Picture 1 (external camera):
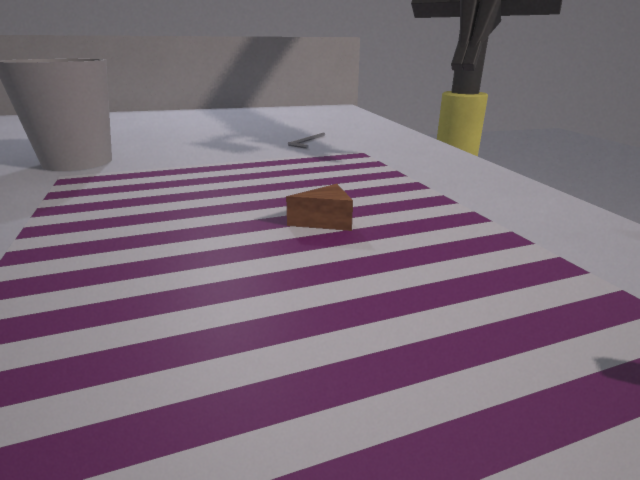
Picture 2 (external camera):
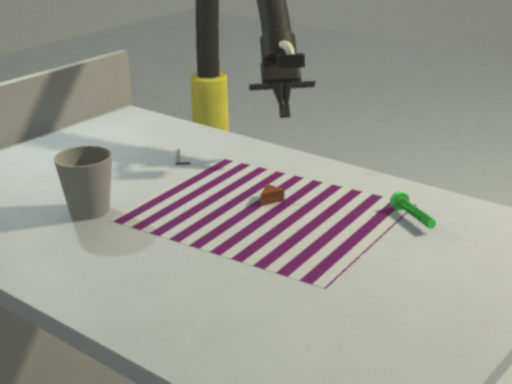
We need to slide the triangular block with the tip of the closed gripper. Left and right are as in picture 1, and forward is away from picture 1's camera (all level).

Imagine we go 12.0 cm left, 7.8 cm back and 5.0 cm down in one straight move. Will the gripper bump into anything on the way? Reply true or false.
false
